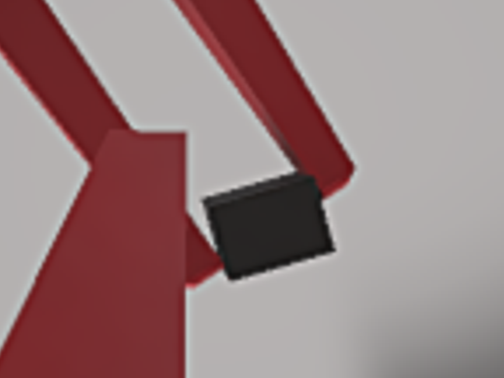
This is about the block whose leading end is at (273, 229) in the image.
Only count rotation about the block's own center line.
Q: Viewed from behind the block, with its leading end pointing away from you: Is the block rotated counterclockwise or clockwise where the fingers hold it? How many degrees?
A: Counterclockwise, 18 degrees
